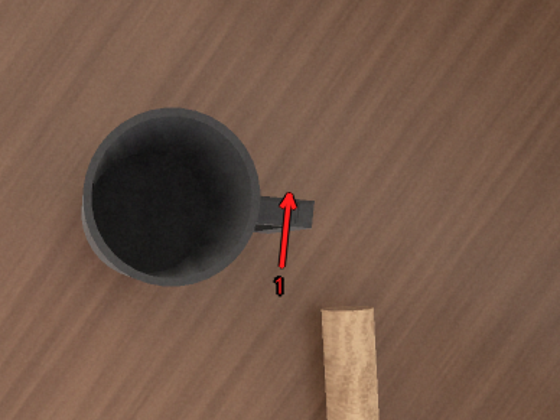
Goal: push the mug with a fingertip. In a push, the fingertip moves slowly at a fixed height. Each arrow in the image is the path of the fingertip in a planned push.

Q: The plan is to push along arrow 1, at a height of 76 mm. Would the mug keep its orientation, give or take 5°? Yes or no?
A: No

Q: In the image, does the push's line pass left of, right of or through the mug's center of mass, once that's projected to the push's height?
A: Right of it

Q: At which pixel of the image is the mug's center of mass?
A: [168, 209]

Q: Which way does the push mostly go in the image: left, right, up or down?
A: up
